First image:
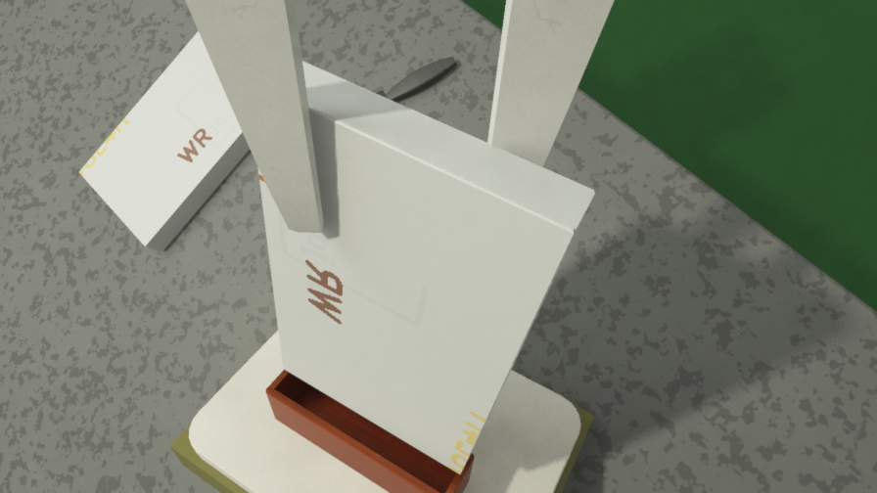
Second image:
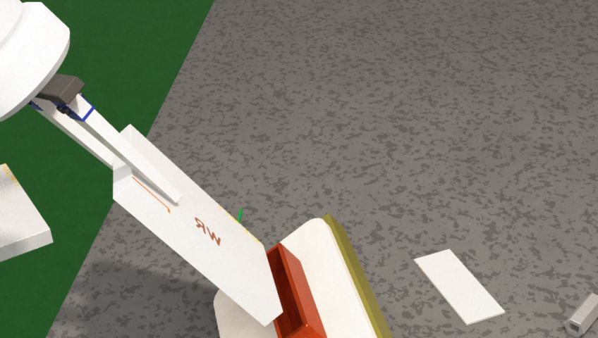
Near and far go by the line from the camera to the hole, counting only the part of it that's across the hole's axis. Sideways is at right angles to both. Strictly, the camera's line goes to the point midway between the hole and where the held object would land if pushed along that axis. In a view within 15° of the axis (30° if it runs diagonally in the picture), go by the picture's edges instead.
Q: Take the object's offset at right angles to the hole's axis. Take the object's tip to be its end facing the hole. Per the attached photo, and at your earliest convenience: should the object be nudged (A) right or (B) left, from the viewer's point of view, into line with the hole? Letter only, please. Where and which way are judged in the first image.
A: B
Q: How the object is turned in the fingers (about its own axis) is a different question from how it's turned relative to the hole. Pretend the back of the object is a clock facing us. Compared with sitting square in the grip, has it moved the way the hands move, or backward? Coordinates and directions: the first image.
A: It has moved the way the hands move, 28°.
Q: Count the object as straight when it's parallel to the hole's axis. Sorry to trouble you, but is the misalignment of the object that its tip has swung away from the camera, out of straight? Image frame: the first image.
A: Yes
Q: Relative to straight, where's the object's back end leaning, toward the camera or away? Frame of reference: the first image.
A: It's leaning toward the camera.
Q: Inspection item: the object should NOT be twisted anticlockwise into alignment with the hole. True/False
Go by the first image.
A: True
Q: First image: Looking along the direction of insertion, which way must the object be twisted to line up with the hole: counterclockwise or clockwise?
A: clockwise
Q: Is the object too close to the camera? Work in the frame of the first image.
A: No.
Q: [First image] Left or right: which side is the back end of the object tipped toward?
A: Right
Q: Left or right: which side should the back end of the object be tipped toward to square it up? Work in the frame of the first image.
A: Left
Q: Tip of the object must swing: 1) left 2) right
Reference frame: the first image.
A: 2
